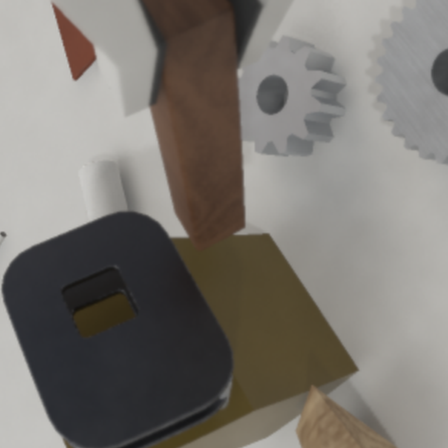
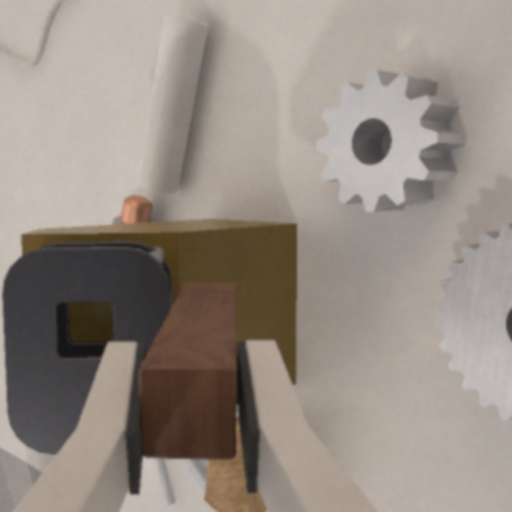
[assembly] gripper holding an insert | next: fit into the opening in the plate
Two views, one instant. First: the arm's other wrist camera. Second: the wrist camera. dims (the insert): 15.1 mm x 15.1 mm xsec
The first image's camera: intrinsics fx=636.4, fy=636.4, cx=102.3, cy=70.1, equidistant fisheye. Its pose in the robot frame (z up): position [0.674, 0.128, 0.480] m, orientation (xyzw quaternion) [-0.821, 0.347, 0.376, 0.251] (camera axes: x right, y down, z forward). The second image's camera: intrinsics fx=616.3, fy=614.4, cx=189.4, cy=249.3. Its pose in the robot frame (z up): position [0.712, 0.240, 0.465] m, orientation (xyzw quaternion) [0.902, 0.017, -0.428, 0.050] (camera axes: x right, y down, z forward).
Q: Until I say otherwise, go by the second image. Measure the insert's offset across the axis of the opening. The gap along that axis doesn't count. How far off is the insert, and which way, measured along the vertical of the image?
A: 7.2 mm toward the top
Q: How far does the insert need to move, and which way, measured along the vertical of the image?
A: 7.2 mm toward the bottom
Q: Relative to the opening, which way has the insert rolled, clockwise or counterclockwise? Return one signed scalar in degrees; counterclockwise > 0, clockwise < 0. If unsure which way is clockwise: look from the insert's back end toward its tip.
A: 0
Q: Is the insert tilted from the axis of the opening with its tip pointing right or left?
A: Right
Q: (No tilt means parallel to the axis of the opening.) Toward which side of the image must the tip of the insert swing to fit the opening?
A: Left
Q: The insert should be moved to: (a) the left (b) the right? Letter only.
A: a
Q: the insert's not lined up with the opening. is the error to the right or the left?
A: to the right
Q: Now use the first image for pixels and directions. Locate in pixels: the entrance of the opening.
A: (99, 301)
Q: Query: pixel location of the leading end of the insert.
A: (209, 219)
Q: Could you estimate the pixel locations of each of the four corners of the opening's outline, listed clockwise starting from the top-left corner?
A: (58, 287), (115, 263), (141, 314), (81, 340)
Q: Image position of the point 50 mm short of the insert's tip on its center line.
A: (193, 107)
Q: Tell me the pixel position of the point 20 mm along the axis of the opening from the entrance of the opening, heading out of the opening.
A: (87, 268)
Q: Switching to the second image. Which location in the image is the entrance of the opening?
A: (85, 330)
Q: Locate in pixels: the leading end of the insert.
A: (209, 308)
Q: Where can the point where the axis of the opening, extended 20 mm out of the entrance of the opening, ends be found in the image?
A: (72, 348)
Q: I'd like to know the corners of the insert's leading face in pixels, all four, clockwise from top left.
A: (184, 284), (234, 284), (235, 333), (185, 332)
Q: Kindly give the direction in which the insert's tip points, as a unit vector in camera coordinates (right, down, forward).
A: [0.08, -0.11, 0.99]
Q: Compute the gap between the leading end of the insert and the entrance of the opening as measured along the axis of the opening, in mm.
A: 4.0 mm
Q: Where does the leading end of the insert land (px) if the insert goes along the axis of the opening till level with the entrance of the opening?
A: (209, 305)
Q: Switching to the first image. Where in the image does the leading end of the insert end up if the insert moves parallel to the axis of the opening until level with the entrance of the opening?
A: (209, 226)
